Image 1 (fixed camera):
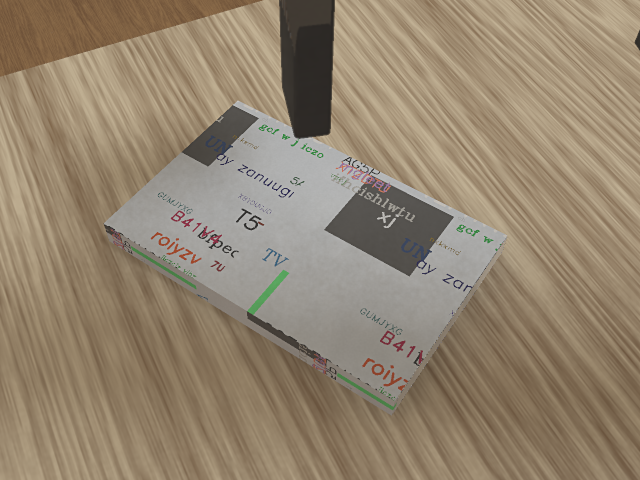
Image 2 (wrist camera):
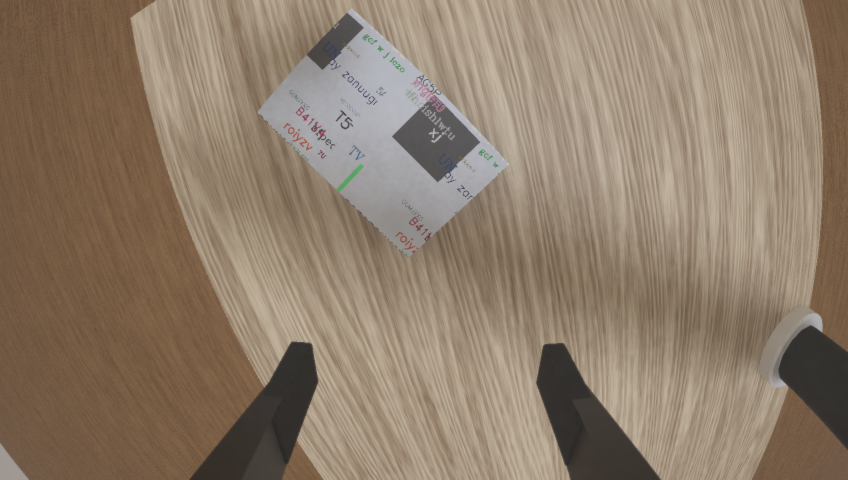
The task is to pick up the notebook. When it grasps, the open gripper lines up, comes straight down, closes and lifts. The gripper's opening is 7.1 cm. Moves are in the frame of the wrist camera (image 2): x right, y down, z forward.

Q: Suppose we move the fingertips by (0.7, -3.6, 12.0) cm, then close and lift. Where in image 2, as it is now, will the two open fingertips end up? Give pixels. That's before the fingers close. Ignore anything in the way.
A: (378, 245) and (494, 246)

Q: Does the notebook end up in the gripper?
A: No

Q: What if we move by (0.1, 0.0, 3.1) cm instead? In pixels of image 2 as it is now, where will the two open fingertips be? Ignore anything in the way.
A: (338, 340) and (518, 340)

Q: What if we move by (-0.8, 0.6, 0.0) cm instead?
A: (292, 379) and (512, 384)

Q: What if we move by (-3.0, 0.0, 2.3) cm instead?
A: (258, 340) and (442, 348)
